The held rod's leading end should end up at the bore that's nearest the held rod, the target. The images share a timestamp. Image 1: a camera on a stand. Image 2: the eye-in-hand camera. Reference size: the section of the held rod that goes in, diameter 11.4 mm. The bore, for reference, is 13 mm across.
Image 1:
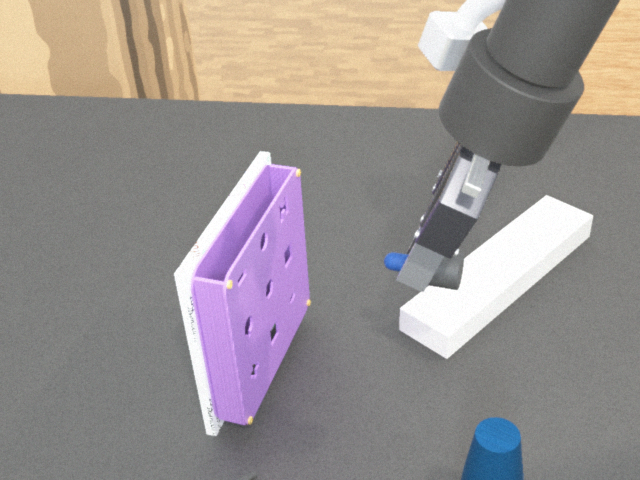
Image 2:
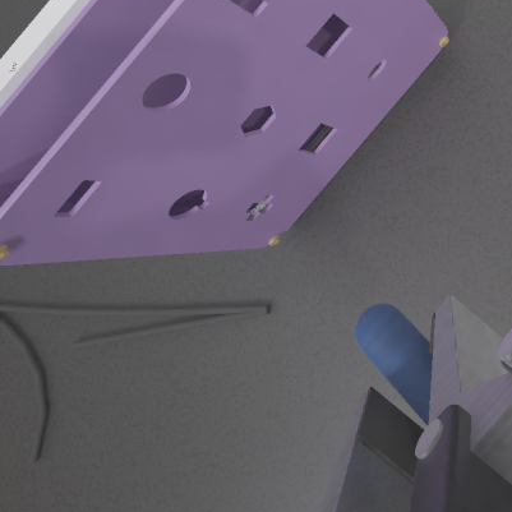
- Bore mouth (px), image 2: (167, 92)
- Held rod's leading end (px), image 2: (364, 311)
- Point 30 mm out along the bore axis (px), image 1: (307, 248)
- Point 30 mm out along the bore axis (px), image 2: (231, 164)
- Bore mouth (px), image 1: (264, 241)
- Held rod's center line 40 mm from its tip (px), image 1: (447, 270)
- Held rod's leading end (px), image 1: (384, 260)
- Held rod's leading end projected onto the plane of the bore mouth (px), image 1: (264, 240)
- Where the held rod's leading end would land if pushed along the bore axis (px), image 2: (165, 91)
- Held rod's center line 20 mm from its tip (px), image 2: (427, 381)
